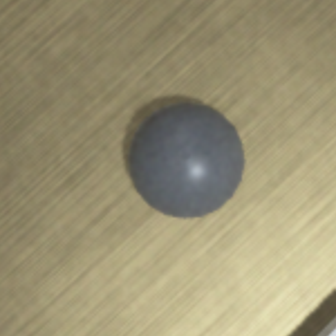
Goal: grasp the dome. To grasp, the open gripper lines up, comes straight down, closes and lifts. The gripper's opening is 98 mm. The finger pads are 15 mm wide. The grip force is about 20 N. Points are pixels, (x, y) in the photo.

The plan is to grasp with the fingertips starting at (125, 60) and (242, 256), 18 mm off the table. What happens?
It slips out of the fingers as they lift.
